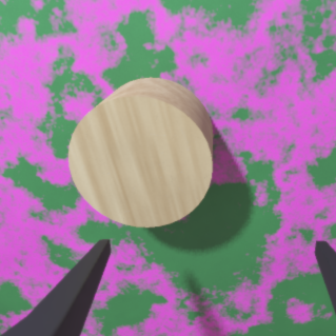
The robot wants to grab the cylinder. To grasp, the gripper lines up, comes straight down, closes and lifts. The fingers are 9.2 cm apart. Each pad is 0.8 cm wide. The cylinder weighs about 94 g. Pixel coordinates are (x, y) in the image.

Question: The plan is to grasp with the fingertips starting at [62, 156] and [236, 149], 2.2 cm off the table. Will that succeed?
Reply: Yes
